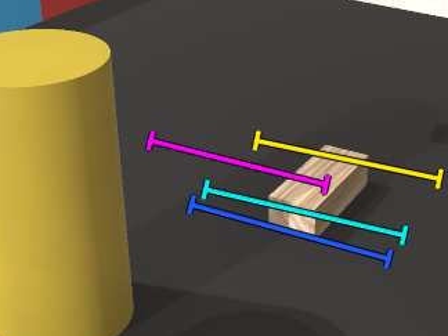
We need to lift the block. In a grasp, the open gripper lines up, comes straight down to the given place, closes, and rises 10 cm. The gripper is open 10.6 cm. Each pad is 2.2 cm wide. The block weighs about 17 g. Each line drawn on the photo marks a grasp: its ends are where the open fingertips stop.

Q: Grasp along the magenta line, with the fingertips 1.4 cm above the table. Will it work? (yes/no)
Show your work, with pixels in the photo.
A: Open fingertips: (150, 140) and (325, 184)
Way in: a finger hits the block at (318, 189).
Answer: no
